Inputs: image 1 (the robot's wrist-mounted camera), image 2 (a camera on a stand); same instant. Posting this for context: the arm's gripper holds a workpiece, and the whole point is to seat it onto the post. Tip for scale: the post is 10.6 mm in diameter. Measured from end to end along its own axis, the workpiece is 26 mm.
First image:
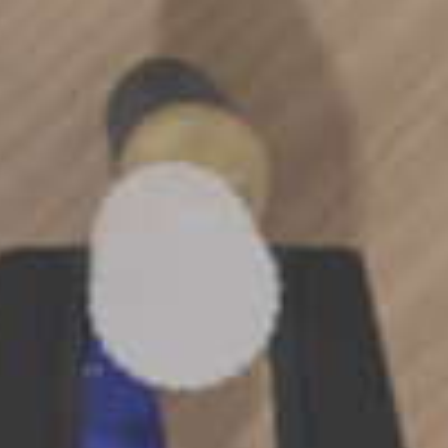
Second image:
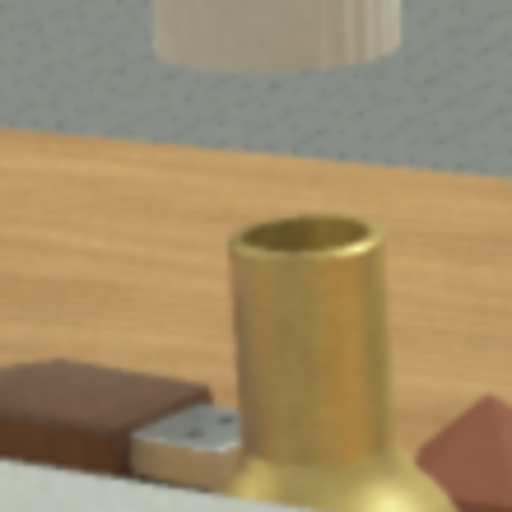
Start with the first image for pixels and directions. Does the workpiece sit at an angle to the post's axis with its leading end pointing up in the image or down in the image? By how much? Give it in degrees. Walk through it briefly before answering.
Leading end at [172, 240]
20 mm back along its center line: [181, 283]
If it were straight, that would be at [188, 289]
The difference has a component of 6.3 px up in the image
At about 10.62 px/mm, that's 6.3 / 10.62 = 0.6 mm
Its rear end leans asin(0.6 / 20) = 2° that way, so its leading end points down in the image
Final answer: Down, 2 deg
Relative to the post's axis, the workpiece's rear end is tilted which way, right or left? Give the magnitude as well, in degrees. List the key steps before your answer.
Leading end at [172, 240]
20 mm back along its center line: [181, 283]
If it were straight, that would be at [188, 289]
The difference has a component of 6.9 px left
At about 10.95 px/mm, that's 6.9 / 10.95 = 0.6 mm
Its rear end leans asin(0.6 / 20) = 2° that way, so its leading end points right
Final answer: Left, 2 deg
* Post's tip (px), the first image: [210, 216]
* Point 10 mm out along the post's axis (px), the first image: [220, 236]
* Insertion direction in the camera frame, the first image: [-0.08, -0.18, 0.98]
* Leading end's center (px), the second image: [277, 47]
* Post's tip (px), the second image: [306, 234]
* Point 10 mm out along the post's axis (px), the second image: [297, 89]
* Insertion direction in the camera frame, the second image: [0.05, 0.99, 0.16]
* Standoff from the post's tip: 11.8 mm
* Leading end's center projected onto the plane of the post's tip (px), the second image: [287, 215]
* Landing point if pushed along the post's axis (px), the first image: [165, 217]
